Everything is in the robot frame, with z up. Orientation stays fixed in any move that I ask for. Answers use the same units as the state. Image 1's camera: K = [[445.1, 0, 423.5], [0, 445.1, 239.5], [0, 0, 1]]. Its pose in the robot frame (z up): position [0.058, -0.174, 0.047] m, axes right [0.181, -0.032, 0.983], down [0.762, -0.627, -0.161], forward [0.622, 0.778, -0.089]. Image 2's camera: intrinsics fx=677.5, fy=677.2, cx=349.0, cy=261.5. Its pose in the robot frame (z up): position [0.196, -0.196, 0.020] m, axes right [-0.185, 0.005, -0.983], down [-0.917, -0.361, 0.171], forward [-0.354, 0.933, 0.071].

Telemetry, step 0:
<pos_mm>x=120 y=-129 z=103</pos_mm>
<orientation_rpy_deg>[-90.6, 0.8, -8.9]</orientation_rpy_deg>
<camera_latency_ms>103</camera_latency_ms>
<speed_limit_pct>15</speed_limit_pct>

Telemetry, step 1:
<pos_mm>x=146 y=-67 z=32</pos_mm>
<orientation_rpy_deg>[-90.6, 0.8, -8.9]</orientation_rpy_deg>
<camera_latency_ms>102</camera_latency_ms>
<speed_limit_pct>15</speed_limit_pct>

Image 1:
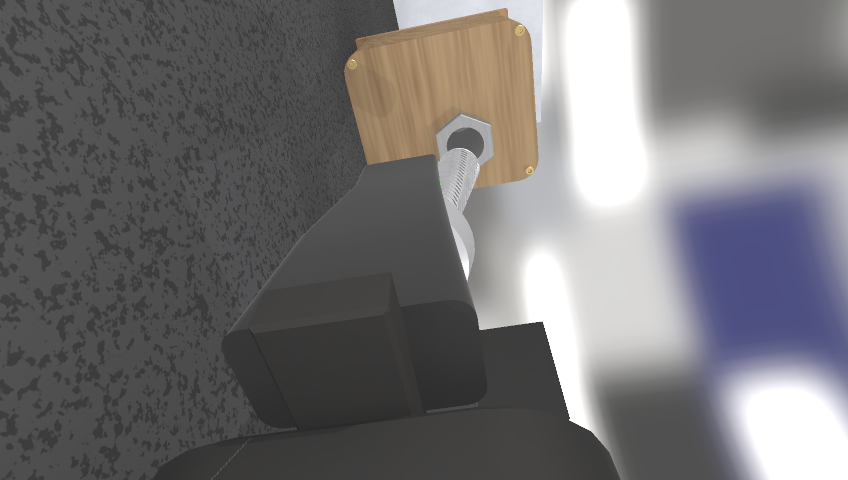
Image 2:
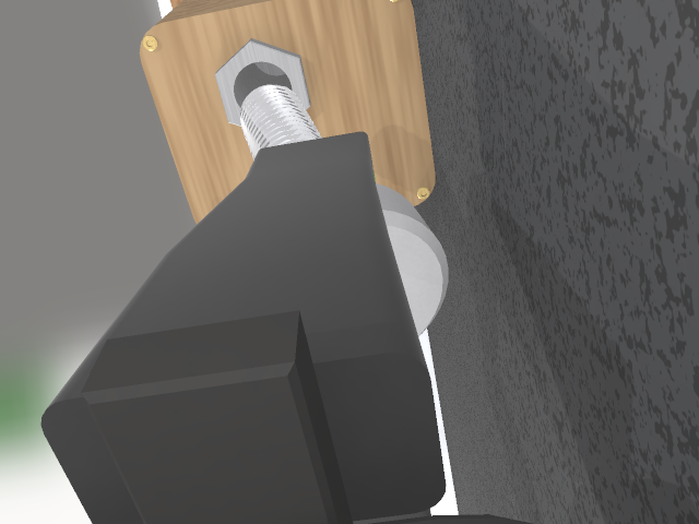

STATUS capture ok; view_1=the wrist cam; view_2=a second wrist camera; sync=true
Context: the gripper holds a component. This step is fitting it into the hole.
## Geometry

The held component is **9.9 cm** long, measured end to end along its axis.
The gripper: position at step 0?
x=120 y=-129 z=103
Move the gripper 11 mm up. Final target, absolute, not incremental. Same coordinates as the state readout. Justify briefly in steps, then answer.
Now at x=146 y=-67 z=32
Move by x=0 y=0 z=11
x: 146 + 0 = 146
y: -67 + 0 = -67
z: 32 + 11 = 43
Answer: x=146 y=-67 z=43
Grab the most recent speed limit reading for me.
15%
